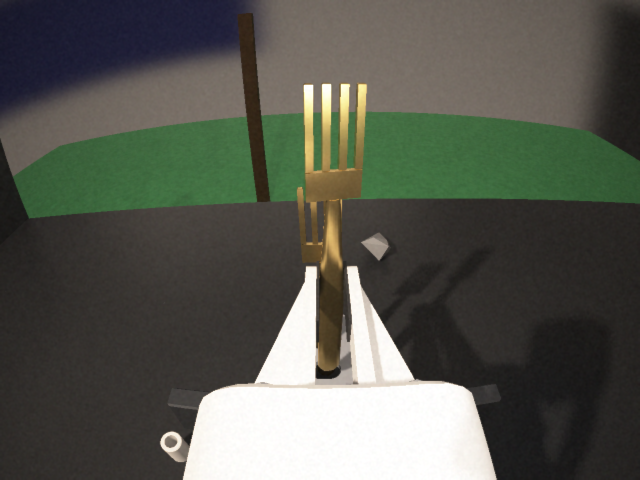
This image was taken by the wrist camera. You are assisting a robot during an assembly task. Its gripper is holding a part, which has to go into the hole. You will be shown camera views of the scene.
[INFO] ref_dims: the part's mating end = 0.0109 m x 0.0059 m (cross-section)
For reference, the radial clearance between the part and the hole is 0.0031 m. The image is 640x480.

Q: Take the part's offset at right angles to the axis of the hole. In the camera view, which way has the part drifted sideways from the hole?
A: To the right
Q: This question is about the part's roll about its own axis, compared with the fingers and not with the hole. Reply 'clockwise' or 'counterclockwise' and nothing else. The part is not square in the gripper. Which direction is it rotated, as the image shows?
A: counterclockwise
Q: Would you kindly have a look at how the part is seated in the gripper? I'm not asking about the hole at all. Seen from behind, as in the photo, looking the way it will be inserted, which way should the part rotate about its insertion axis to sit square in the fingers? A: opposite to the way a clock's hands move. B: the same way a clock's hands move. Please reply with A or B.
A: B
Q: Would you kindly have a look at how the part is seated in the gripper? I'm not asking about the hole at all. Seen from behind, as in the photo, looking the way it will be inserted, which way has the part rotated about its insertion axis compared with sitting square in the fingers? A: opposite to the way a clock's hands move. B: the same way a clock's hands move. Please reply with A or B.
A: A
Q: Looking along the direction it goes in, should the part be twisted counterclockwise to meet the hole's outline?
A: No.
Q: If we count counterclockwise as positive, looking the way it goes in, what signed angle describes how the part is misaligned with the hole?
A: 12°
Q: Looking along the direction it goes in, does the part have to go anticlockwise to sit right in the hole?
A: No
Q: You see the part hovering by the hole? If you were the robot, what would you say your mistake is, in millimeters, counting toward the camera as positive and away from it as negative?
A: +6.4 mm
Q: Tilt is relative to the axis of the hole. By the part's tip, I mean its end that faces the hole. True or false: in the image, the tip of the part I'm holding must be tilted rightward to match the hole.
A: True
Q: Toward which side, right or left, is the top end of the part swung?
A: right
